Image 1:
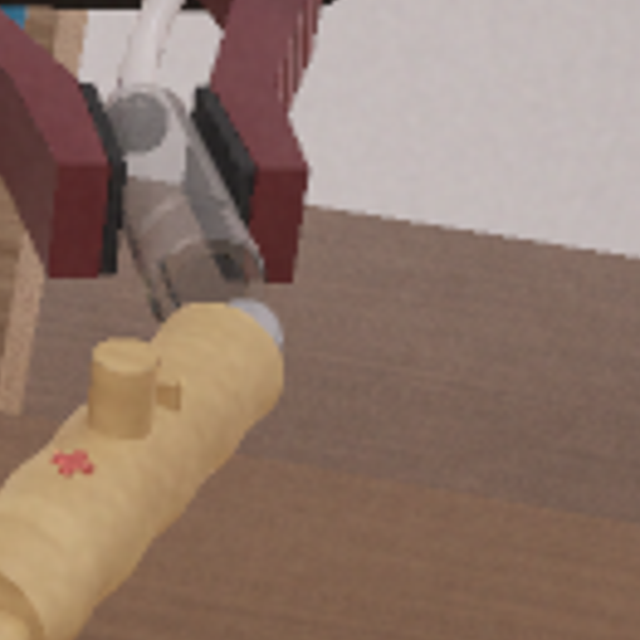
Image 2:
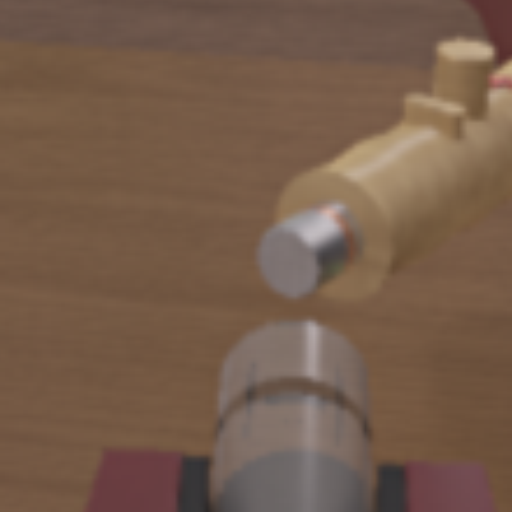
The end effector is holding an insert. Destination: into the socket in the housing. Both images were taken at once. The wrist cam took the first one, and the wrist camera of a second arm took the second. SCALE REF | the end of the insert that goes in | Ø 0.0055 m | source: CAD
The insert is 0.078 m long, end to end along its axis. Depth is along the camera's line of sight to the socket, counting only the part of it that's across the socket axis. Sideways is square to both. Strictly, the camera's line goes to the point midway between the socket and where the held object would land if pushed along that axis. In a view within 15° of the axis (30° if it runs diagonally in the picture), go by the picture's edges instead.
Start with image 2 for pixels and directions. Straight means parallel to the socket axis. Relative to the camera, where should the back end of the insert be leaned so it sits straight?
Toward the camera

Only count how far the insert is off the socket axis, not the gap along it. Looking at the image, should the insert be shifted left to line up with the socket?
No

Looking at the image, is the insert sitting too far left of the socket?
Yes

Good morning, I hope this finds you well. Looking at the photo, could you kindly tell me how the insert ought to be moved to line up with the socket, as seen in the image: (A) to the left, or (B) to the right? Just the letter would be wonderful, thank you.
B

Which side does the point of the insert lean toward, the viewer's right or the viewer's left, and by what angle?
The viewer's left, 33°

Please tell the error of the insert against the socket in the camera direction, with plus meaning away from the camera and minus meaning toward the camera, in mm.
-2.1 mm

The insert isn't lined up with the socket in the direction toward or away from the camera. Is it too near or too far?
Too near

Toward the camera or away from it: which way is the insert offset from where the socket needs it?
Toward
